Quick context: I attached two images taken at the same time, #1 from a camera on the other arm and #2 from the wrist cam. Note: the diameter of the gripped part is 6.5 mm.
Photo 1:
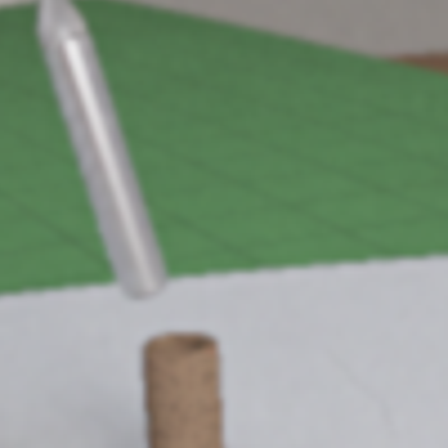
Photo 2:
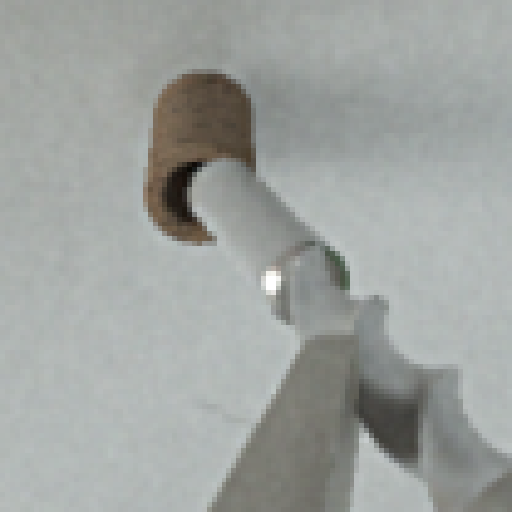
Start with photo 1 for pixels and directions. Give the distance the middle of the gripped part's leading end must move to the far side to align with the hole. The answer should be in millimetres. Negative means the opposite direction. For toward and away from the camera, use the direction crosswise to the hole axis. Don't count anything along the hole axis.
-0.7
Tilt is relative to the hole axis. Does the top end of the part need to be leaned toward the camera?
Yes
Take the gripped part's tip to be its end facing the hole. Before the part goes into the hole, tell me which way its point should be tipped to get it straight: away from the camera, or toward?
Away
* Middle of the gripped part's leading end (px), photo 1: (147, 293)
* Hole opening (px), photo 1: (179, 343)
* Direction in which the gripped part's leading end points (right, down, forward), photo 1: [0.29, 0.88, 0.38]
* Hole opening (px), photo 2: (200, 195)
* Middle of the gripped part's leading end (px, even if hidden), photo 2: (222, 191)
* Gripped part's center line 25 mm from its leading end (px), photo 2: (277, 252)
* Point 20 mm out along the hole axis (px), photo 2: (195, 283)
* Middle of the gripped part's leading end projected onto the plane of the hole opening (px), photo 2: (223, 163)
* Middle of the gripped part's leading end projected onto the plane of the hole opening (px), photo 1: (150, 343)
